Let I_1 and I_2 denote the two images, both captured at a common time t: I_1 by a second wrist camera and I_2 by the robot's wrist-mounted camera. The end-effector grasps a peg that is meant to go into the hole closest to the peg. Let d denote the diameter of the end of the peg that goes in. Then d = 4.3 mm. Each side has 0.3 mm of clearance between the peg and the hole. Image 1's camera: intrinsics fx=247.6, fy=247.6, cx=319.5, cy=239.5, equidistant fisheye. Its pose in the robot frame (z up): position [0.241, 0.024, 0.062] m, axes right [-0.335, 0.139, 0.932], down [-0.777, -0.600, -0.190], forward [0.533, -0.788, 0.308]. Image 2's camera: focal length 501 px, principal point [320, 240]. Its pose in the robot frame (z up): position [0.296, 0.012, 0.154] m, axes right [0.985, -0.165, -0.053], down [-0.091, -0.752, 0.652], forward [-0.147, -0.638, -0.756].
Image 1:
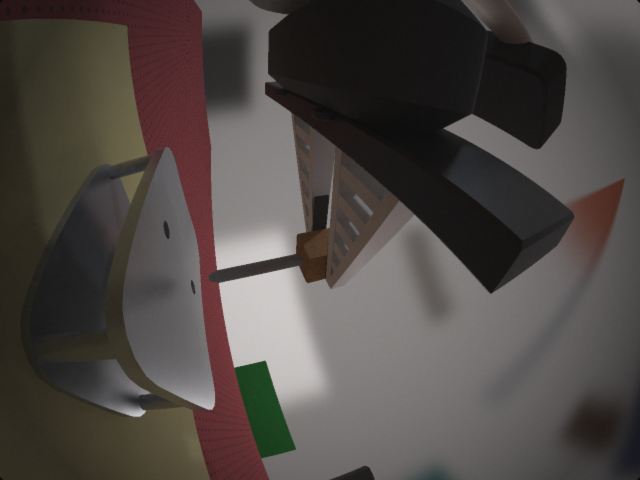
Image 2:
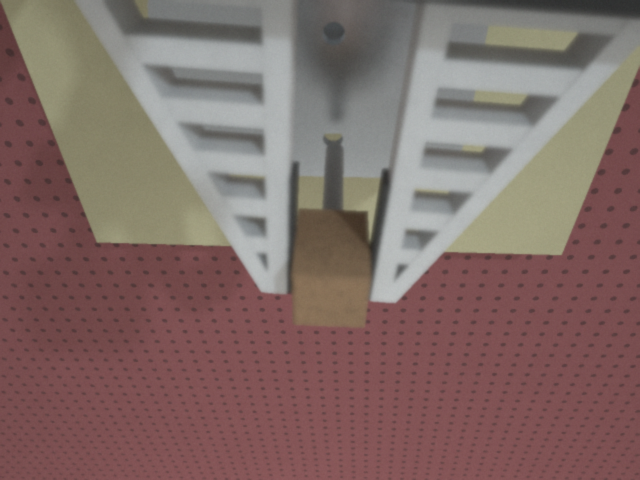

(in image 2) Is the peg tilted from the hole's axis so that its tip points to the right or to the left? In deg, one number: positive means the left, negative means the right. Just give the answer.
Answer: +1
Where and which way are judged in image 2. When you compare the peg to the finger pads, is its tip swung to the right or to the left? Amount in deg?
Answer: 1° left
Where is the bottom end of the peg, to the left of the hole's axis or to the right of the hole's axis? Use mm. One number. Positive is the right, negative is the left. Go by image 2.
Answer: +0.6
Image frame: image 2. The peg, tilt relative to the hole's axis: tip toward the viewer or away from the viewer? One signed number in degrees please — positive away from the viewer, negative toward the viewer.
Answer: -1
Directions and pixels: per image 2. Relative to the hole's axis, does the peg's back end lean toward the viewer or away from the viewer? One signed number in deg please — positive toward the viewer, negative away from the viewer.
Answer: -1
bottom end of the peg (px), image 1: [209, 278]
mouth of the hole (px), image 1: [193, 287]
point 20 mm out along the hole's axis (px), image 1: [249, 275]
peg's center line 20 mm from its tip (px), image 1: [266, 266]
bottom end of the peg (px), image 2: [334, 145]
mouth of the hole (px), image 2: [332, 138]
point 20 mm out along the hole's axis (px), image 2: [329, 183]
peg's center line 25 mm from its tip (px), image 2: [332, 210]
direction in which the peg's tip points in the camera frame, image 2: [0.04, -0.67, 0.74]
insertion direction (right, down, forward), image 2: [0.05, -0.65, 0.76]
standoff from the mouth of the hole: 6.5 mm
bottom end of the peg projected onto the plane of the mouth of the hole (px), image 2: [335, 131]
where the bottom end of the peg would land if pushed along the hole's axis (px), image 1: [191, 281]
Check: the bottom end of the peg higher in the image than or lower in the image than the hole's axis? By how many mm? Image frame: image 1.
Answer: 1.8 mm higher
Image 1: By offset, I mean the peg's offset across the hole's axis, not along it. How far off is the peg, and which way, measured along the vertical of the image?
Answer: 1.8 mm toward the top
